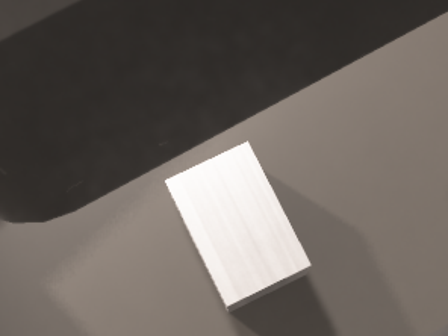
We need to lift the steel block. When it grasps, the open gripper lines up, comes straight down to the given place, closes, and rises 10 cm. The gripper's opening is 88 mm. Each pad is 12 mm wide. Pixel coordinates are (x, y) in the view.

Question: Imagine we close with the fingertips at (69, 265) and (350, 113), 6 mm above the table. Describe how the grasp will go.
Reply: It's held firmly, and lifts cleanly.
